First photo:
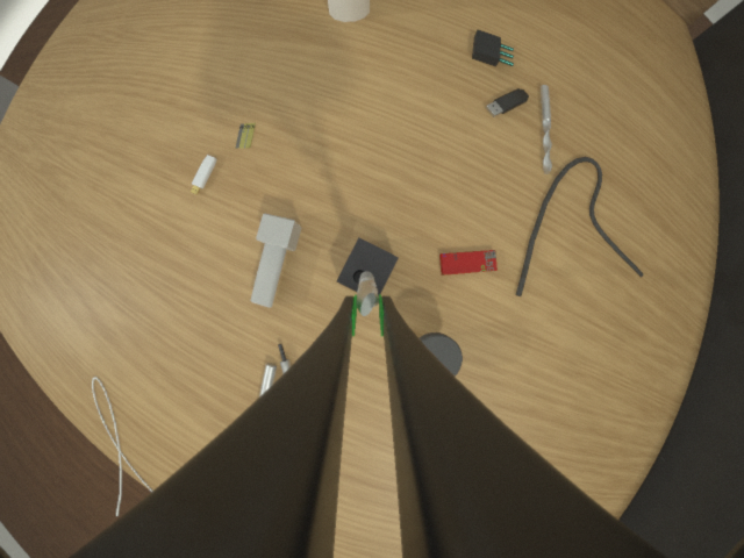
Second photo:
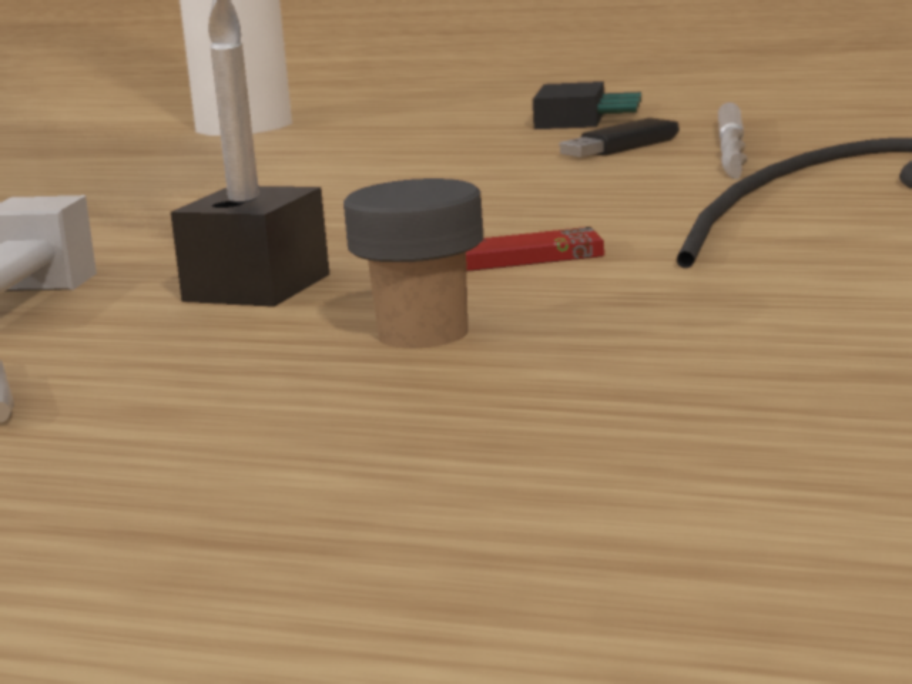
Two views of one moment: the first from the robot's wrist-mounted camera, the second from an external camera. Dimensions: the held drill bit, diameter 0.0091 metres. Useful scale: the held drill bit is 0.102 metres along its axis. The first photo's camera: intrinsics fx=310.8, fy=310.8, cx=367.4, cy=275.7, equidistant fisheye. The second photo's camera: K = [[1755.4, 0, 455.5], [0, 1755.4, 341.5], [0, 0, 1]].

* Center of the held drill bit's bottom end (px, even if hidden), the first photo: [366, 278]
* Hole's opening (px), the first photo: [359, 276]
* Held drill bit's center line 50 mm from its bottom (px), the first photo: [367, 286]
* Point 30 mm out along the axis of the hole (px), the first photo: [358, 274]
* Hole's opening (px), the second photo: [228, 204]
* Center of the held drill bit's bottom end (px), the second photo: [244, 198]
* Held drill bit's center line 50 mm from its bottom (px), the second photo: [224, 27]
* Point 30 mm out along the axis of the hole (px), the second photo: [216, 101]
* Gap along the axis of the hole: 1 mm
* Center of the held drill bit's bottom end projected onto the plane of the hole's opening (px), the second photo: [244, 203]
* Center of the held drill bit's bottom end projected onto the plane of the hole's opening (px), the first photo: [366, 278]

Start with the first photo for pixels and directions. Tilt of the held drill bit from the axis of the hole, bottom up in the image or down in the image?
Up

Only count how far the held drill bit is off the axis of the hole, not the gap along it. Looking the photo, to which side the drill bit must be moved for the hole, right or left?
Left

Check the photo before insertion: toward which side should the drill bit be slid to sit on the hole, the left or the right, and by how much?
The left, 5 mm

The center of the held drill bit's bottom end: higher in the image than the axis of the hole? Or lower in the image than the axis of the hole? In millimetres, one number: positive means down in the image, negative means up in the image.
+1

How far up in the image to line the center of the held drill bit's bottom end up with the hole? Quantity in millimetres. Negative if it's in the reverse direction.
+1

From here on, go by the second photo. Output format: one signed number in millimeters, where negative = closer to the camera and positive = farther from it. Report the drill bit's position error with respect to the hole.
-1

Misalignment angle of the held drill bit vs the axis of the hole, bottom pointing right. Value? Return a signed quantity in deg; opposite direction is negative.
0
